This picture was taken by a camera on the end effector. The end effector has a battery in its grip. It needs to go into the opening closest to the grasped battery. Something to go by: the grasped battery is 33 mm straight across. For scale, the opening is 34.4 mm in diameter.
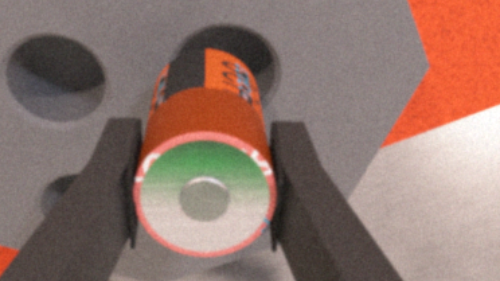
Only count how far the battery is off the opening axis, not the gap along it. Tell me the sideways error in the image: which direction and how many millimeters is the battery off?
Left, 6.0 mm
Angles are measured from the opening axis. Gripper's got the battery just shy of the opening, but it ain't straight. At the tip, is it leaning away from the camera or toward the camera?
Away
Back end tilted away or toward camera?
toward
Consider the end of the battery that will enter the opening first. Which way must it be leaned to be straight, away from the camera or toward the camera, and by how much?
Toward the camera, 10°
